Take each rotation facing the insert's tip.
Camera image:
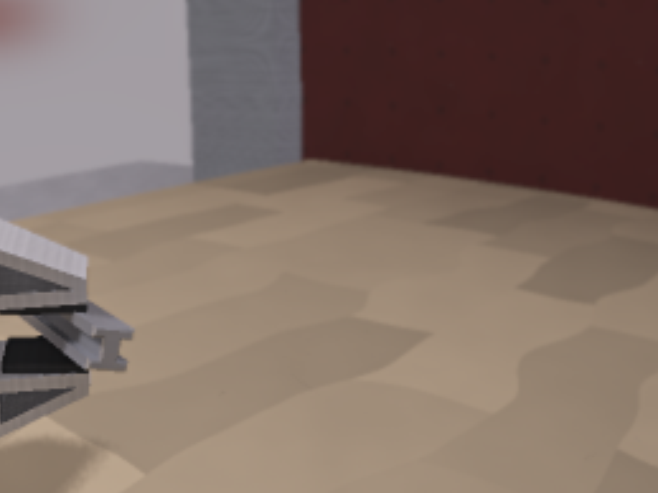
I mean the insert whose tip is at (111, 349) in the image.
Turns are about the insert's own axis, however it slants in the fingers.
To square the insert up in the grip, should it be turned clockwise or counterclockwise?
Counterclockwise
